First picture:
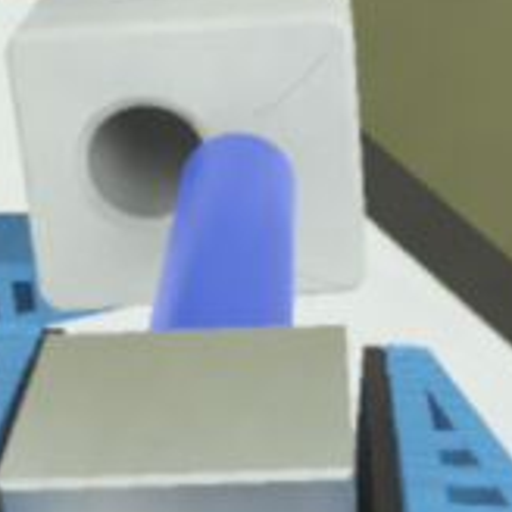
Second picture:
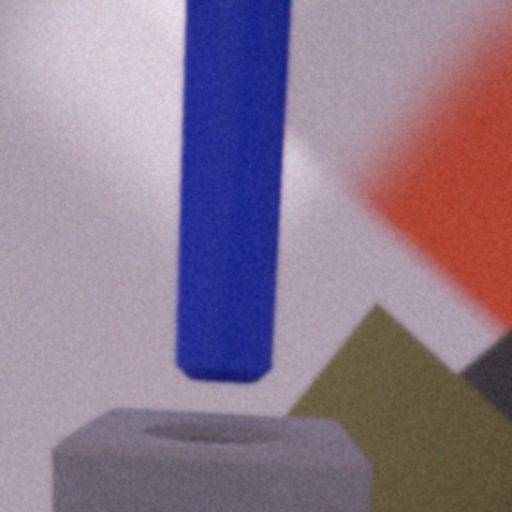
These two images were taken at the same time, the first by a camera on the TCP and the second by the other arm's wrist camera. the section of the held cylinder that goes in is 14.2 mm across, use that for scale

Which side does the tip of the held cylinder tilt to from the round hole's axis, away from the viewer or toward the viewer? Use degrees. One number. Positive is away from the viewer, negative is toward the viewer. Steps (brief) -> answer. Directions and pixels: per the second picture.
If it were straight, the held cylinder would be seen about 86° from end-on
It's seen about 86° from end-on
Its rear end leans 86 - 86 = 0°
Answer: 0

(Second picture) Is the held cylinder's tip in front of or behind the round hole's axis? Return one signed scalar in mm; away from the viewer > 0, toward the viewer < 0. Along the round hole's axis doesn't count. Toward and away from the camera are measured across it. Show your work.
The second picture: tip at (222, 380), round hole at (212, 433)
The first picture: tip at (239, 181), round hole at (146, 166)
Let g be the gap along the axis, d the offset away from the second picture's camera, and s the offset to the right in the second picture
s ≈ 1.2 mm
In the second picture it looks 7.6 mm out along the axis: 0.99 g + 0.13 d = 7.6
In the first picture it looks 11.5 mm across the axis (right is positive): 0.92 d + 0.4 s = 11.5
Solving: g = 6.1 mm, d = 12.0 mm
Answer: 12.0
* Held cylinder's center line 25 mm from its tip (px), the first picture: (230, 259)
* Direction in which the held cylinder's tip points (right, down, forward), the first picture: [-0.03, -0.39, 0.92]
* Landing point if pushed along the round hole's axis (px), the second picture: (221, 423)
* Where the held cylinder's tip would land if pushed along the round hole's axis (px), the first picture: (241, 165)

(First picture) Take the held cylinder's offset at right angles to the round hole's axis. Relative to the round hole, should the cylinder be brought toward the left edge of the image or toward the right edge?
It should be brought toward the left edge.

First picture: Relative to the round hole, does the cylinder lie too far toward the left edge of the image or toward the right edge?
It lies too far toward the right edge.
